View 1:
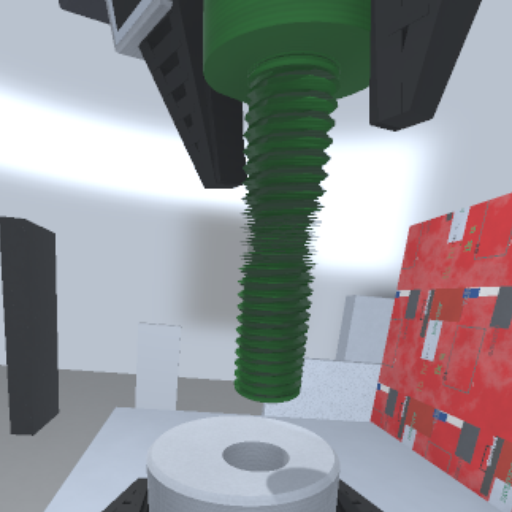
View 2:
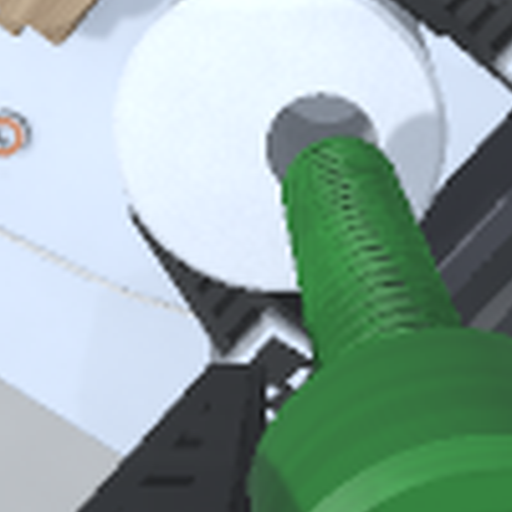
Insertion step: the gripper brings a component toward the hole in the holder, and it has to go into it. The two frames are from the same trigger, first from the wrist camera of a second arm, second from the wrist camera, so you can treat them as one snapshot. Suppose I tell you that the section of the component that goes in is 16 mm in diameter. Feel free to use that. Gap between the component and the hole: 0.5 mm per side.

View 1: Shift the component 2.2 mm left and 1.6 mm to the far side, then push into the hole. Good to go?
Not yet. Tilt the component's rear end 2° left and 9° to the far side, pivoting on its leading end. Then make that move, and push it straight in.
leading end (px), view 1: (266, 389)
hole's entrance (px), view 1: (255, 455)
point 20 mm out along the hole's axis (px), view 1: (257, 378)
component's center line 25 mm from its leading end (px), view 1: (276, 279)
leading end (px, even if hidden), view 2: (339, 187)
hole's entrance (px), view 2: (322, 147)
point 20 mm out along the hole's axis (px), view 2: (319, 195)
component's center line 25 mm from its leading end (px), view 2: (368, 282)
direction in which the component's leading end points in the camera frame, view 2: [-0.14, -0.31, 0.94]
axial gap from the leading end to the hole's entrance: 17.8 mm
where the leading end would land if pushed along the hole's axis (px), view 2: (339, 146)
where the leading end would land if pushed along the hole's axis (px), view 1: (264, 458)
